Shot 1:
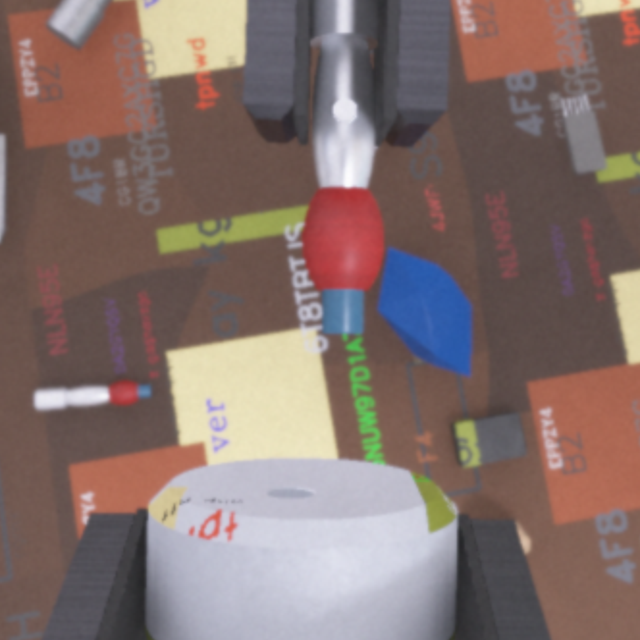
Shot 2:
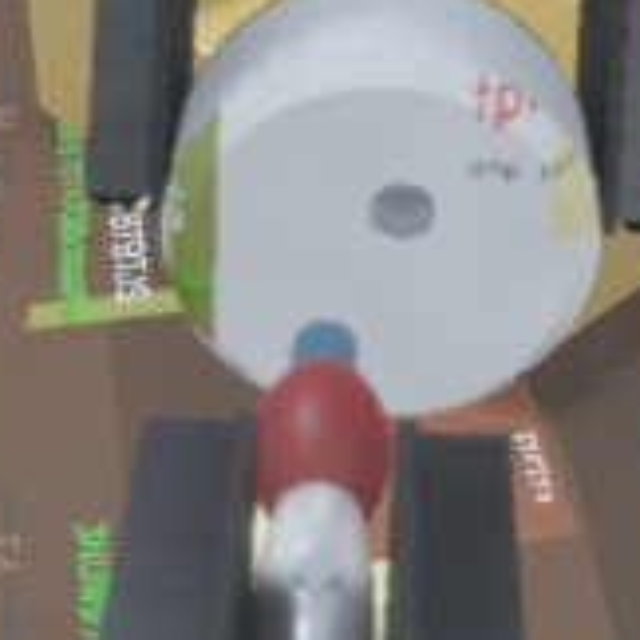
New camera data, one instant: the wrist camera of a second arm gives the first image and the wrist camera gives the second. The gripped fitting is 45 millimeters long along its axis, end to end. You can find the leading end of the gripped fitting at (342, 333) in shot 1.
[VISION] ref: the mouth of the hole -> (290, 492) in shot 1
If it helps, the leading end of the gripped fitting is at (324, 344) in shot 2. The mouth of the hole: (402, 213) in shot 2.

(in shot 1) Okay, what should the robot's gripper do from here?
Swing the gripped fitting's rear end 2.7 degrees to the near side, pivoting on its tip. Move the gripped fitting 5.6 mm left. Then guide it straight in.
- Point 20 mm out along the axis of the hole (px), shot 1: (294, 317)
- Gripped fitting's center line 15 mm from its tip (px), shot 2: (318, 497)
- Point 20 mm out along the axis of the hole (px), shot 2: (402, 368)
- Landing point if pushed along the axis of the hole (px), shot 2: (333, 205)
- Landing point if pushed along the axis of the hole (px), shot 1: (339, 494)
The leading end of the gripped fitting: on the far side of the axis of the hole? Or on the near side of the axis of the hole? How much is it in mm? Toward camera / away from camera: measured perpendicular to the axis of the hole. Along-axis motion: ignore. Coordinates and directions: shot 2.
0.6 mm to the near side
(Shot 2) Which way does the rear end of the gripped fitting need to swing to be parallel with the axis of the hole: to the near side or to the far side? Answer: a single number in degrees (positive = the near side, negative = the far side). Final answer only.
2.7
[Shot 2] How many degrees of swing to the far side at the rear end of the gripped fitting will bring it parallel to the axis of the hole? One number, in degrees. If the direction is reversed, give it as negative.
-2.7
